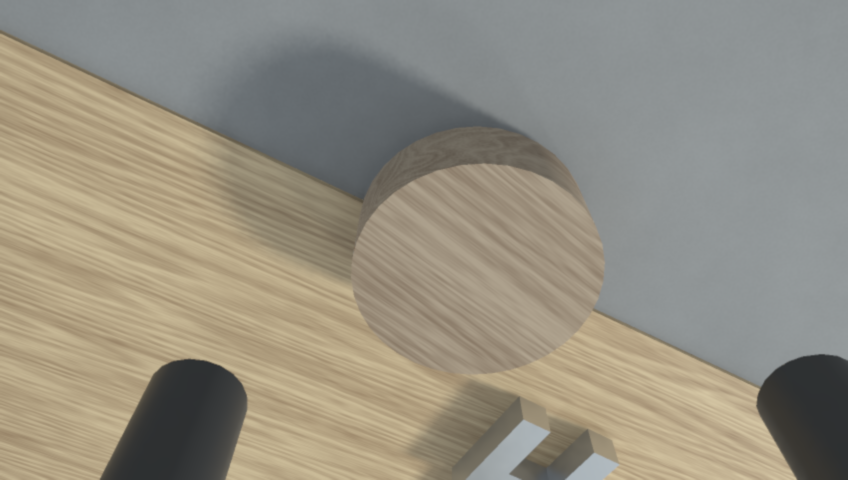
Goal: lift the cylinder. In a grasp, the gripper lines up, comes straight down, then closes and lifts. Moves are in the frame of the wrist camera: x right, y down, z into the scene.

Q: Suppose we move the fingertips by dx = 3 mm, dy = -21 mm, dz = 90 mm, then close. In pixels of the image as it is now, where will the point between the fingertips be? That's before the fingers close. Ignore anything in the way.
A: (473, 241)

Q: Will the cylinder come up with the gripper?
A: Yes

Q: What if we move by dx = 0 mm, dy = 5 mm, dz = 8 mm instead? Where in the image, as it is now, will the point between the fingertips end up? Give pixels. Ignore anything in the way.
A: (495, 411)
